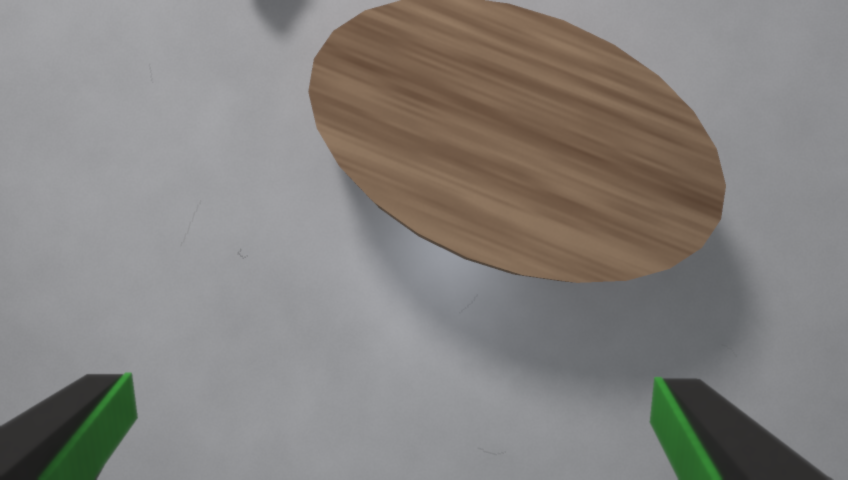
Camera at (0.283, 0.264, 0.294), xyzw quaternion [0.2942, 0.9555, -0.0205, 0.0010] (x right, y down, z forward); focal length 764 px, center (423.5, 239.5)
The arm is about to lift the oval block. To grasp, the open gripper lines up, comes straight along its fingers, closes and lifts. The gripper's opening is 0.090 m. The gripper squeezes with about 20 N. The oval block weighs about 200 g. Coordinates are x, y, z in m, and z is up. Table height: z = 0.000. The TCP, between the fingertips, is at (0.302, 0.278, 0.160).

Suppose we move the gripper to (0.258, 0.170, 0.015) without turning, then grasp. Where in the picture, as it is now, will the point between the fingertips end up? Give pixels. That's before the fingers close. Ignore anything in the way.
(349, 22)

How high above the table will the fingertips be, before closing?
0.015 m

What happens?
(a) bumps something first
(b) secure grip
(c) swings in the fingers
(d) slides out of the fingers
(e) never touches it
a
